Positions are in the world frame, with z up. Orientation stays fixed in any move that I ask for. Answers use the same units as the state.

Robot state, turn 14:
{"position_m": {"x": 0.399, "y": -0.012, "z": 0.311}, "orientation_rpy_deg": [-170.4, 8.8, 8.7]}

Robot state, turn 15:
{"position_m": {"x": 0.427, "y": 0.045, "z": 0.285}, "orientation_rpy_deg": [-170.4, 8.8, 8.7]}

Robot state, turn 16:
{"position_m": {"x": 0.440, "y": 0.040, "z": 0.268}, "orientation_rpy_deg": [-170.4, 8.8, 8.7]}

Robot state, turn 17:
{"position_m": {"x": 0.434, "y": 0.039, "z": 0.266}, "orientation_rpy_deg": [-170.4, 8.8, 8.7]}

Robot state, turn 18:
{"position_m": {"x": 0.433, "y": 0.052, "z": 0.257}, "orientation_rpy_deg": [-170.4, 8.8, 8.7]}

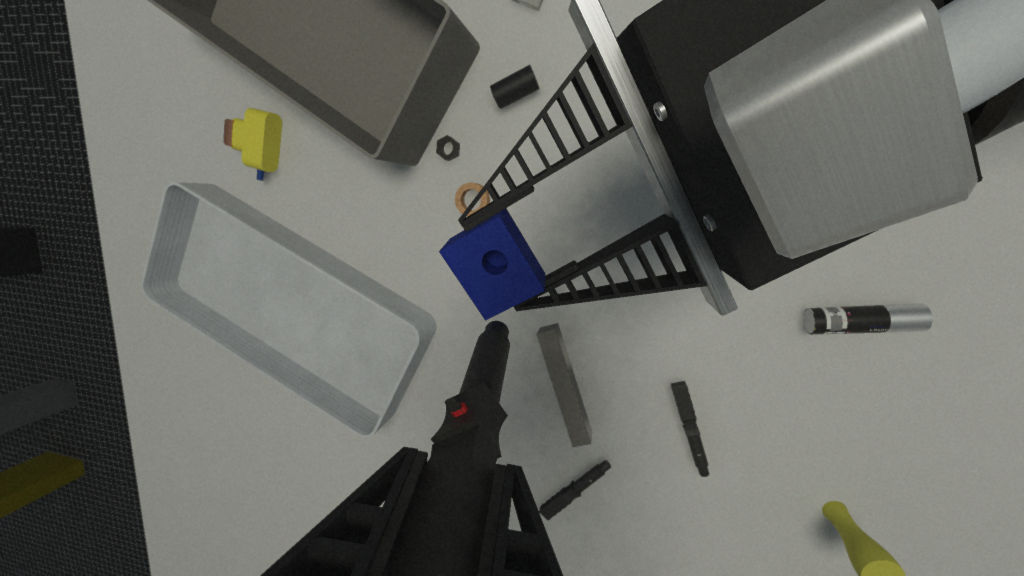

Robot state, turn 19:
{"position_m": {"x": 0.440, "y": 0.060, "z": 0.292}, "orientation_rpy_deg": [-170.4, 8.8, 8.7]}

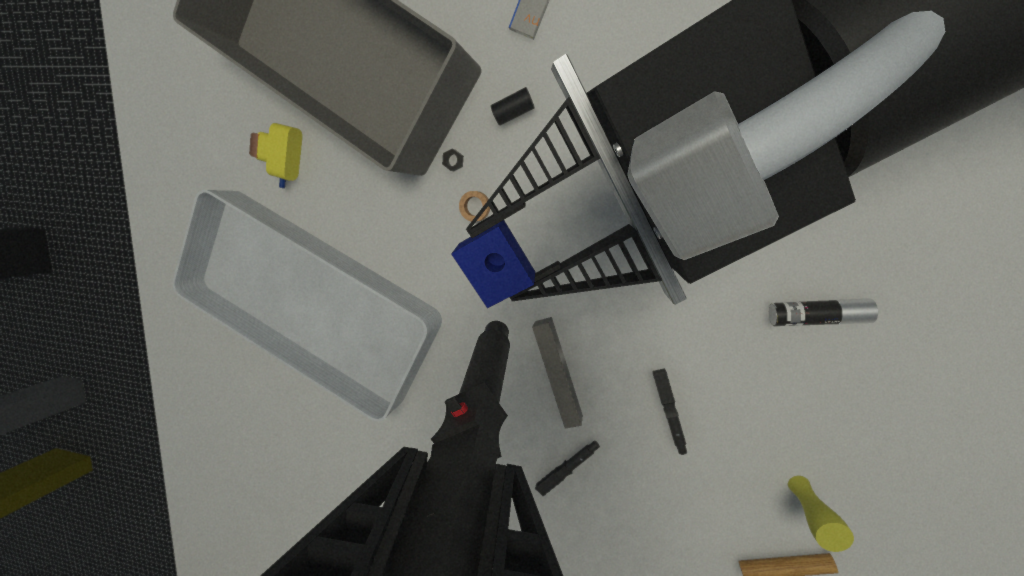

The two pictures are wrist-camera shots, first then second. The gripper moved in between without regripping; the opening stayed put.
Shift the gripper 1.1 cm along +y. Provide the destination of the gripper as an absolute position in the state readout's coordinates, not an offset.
{"x": 0.440, "y": 0.071, "z": 0.292}
